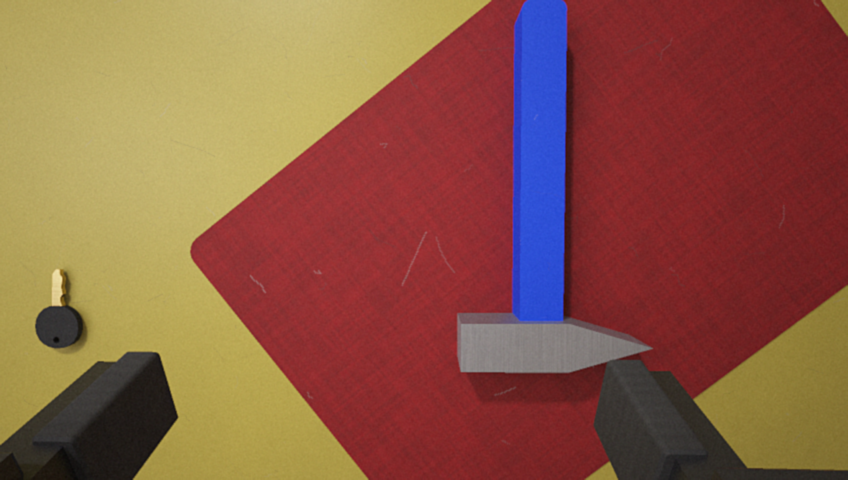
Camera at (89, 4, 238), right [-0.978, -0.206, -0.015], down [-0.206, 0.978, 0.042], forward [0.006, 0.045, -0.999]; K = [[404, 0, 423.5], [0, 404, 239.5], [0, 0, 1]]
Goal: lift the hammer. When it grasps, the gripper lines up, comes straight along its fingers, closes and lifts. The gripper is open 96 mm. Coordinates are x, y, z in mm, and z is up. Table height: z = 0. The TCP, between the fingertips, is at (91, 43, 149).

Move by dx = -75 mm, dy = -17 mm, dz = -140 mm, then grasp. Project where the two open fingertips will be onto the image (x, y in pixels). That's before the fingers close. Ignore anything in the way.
(462, 285) and (632, 288)

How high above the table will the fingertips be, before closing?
9 mm

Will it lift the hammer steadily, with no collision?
Yes.
